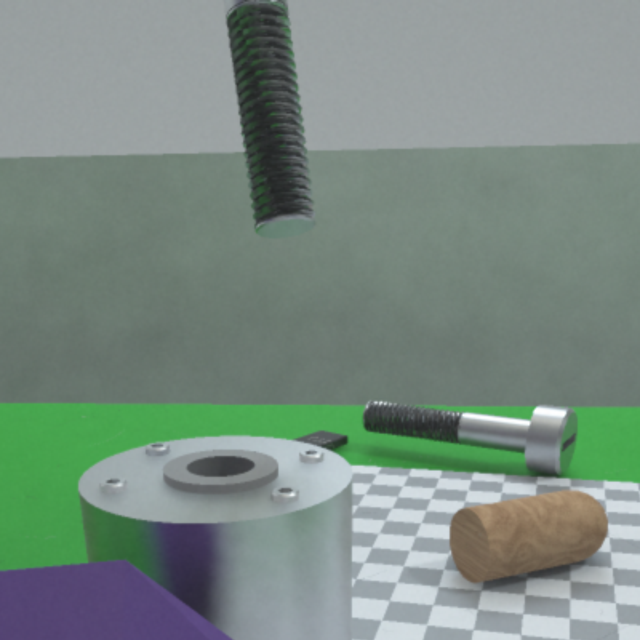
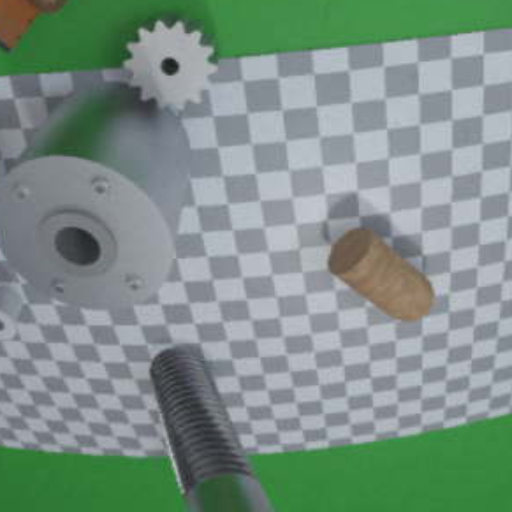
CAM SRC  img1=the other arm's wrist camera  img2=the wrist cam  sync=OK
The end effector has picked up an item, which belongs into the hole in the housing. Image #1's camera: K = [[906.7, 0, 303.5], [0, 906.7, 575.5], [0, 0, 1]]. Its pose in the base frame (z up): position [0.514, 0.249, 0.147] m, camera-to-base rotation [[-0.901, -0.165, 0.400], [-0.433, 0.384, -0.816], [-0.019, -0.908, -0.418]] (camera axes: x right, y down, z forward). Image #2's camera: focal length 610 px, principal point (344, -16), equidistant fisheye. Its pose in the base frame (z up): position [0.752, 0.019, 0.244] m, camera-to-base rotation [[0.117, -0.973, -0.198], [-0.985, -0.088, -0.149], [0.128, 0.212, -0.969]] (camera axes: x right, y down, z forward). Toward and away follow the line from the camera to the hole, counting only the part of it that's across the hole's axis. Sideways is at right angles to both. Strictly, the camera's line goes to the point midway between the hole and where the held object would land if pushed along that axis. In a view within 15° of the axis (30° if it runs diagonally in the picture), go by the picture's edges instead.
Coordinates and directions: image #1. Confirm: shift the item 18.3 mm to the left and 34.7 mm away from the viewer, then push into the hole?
Not yet. That move goes the wrong way. Swing the item's back end 6° to the right and 20° toward the viewer, pivoting on its leading end. Shift the item 18.3 mm to the left and 34.7 mm toward the viewer. Then slide it straight in.
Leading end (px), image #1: (285, 229)
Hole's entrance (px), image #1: (220, 466)
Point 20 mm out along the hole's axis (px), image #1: (215, 382)
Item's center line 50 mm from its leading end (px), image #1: (258, 21)
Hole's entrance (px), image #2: (77, 246)
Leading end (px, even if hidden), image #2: (178, 369)
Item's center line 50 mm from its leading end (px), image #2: (223, 496)
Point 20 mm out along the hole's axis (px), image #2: (62, 283)
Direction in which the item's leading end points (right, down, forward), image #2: [-0.40, 0.02, 0.92]
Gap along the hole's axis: 50.1 mm
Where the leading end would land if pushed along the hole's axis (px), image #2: (192, 258)
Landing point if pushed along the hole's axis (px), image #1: (291, 424)
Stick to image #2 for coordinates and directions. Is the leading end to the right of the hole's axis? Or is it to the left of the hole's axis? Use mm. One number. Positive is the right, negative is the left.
37.8
